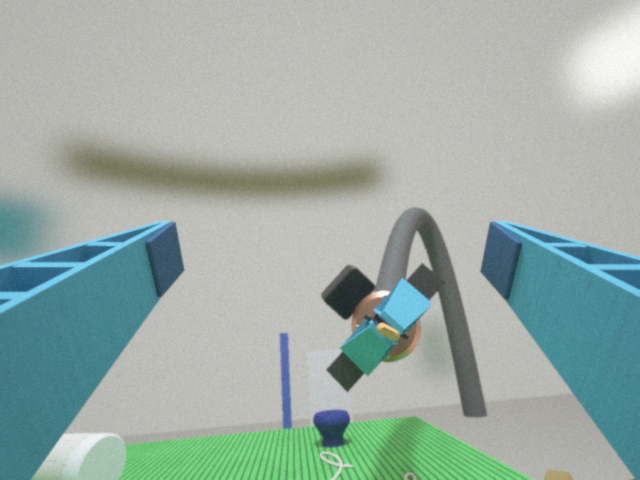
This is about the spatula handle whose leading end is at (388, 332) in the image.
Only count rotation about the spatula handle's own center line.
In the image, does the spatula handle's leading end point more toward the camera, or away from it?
toward
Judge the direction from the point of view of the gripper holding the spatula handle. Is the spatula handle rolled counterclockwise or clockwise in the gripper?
clockwise
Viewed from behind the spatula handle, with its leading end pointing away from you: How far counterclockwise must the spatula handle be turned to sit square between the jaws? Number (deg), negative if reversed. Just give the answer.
16.5
